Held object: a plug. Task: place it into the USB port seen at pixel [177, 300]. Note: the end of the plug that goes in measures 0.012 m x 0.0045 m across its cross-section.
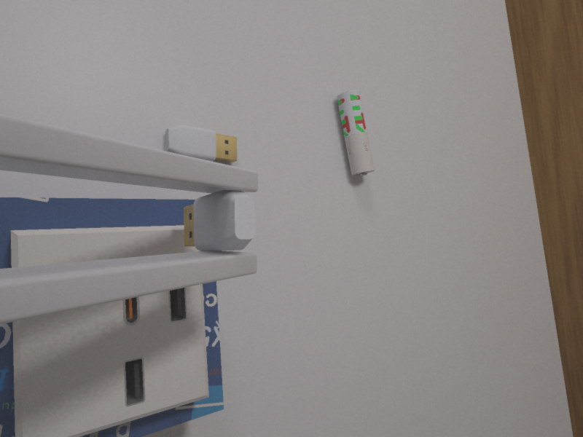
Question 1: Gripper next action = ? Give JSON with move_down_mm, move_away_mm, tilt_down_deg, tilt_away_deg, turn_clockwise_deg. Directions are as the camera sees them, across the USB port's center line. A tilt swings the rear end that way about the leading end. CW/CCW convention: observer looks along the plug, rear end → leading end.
{"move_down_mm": 22.8, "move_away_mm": -0.2, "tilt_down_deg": -1, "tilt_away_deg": 0, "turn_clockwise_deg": -2}

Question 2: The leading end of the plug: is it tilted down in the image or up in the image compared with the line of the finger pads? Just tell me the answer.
down

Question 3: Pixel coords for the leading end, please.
[190, 226]

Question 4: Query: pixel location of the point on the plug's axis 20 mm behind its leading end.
[219, 222]

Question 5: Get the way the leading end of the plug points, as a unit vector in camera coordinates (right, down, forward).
[-0.58, 0.08, 0.81]

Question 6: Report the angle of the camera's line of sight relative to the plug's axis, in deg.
22

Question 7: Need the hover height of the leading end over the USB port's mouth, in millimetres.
10

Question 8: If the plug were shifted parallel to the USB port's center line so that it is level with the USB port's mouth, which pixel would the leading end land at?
[179, 229]

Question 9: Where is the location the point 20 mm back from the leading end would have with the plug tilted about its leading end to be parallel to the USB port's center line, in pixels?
[218, 220]
